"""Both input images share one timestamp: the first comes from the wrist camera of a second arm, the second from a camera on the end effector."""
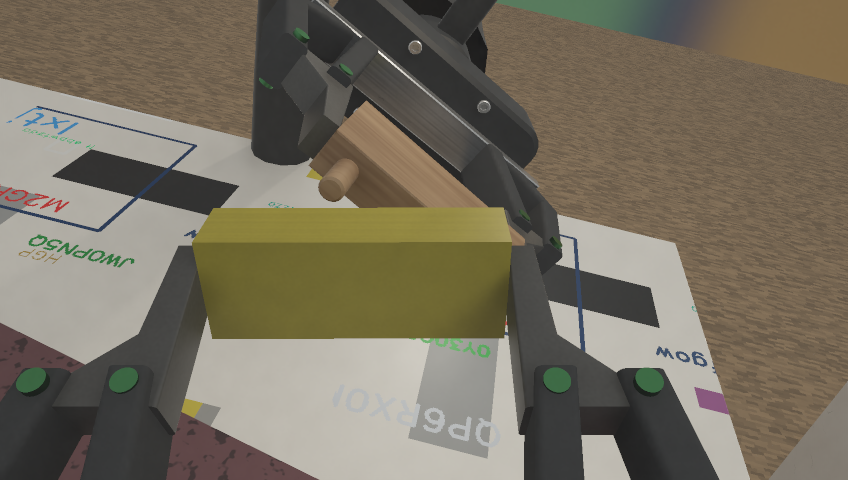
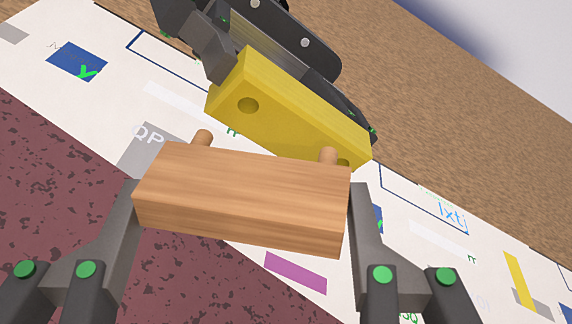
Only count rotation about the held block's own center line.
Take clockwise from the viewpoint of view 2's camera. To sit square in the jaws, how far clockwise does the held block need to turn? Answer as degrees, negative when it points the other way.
-1.5
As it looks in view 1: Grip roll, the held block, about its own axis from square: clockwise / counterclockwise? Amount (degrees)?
counterclockwise, 1.5 degrees
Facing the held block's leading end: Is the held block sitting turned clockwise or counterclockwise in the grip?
counterclockwise
